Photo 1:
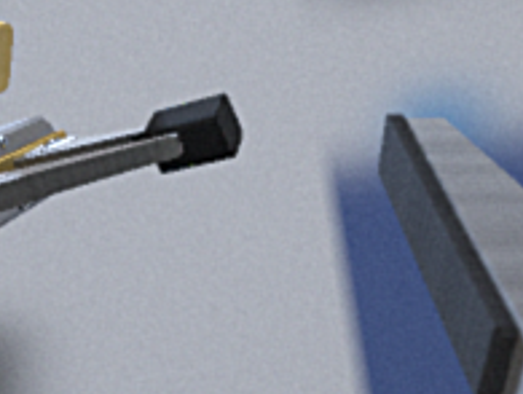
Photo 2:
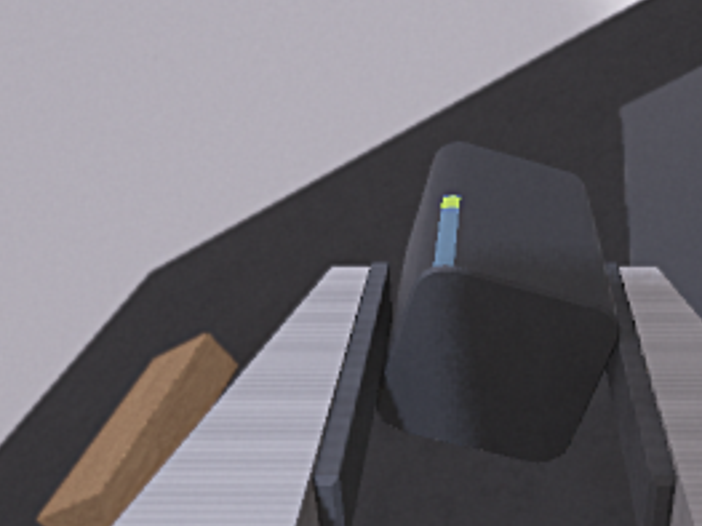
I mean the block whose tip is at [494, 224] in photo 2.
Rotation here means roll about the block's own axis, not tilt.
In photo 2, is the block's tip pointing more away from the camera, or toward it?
away

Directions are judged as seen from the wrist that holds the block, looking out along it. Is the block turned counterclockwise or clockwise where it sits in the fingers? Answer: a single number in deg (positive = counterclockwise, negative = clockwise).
-17
